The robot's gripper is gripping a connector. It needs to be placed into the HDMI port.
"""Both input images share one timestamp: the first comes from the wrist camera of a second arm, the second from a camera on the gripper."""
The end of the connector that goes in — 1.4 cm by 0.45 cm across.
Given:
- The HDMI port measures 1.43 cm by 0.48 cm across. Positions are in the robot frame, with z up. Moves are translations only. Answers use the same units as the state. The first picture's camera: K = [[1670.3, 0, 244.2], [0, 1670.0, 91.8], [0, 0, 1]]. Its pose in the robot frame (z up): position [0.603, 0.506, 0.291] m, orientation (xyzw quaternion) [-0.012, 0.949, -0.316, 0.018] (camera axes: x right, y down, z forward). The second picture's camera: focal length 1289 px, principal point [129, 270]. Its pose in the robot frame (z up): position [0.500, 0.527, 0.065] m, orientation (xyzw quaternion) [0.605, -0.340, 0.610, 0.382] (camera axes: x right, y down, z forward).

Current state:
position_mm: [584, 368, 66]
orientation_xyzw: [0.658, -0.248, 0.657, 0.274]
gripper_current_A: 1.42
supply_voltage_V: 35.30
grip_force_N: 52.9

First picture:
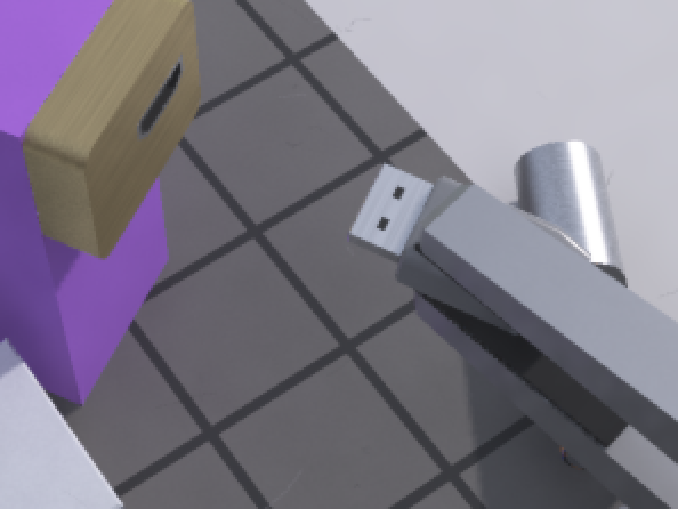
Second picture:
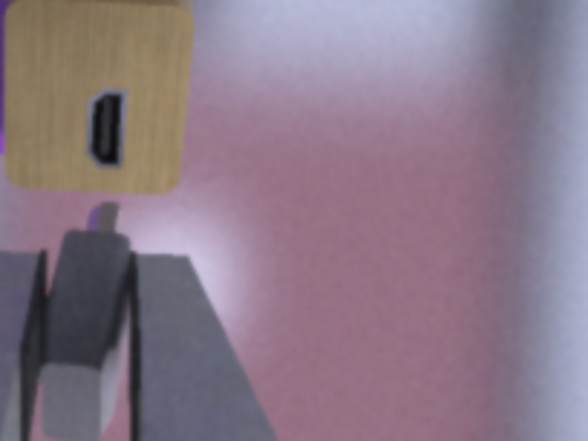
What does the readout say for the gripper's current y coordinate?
368

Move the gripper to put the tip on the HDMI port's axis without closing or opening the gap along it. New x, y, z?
[582, 364, 66]
